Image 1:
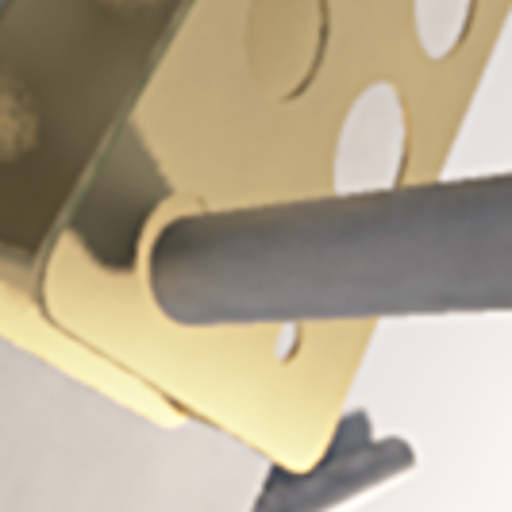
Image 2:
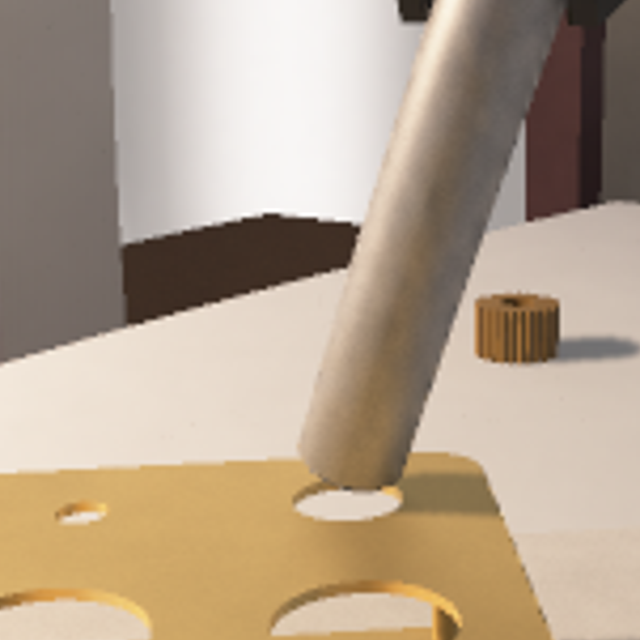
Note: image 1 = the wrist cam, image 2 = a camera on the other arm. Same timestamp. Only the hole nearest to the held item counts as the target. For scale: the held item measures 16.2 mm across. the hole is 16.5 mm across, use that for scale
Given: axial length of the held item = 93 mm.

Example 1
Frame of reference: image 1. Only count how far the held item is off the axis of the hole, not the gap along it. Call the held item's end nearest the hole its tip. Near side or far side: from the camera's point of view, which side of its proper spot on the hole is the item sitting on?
Near side
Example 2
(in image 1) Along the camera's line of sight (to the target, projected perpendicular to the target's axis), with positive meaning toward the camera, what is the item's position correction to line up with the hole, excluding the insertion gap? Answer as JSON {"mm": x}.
{"mm": -1.1}
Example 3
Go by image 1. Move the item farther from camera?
Yes
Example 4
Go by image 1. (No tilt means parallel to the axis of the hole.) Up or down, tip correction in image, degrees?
Up 14°
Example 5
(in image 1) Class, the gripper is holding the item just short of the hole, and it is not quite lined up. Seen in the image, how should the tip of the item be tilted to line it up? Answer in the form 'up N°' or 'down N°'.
up 14°
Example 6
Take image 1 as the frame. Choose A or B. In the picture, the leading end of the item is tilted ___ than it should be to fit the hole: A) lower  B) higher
A
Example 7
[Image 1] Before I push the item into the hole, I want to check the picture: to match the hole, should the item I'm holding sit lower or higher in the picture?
higher
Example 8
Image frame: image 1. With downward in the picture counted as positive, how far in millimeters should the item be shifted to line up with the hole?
-3.2 mm
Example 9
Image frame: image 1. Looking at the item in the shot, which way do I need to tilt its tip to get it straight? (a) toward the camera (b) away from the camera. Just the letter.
a
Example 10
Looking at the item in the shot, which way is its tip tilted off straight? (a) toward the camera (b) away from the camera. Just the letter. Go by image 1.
b
